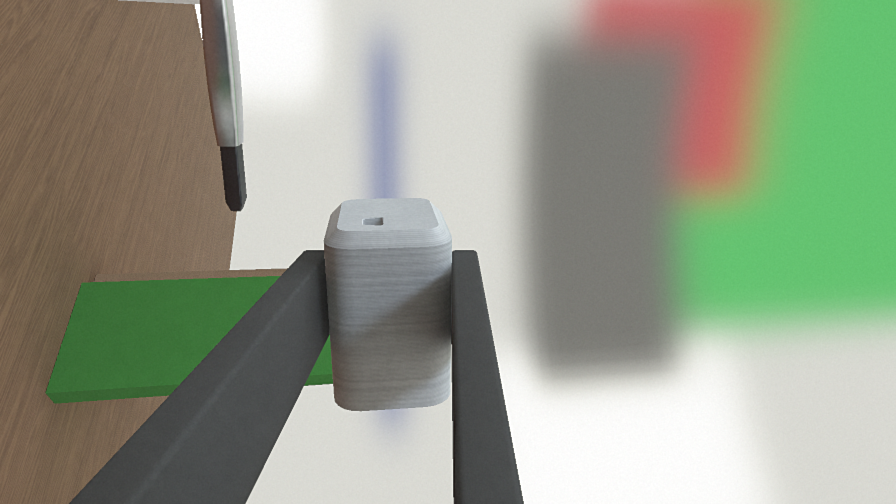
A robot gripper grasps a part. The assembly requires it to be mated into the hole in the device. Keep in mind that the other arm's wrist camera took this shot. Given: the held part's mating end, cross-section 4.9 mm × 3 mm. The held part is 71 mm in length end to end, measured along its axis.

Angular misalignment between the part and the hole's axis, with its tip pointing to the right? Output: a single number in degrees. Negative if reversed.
-1.1
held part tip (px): (237, 209)
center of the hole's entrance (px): (372, 221)
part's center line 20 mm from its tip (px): (225, 94)
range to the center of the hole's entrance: 10.5 cm
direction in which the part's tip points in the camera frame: [-0.03, 0.95, 0.32]
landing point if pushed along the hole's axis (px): (238, 222)
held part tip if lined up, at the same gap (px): (372, 208)
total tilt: 1.1°
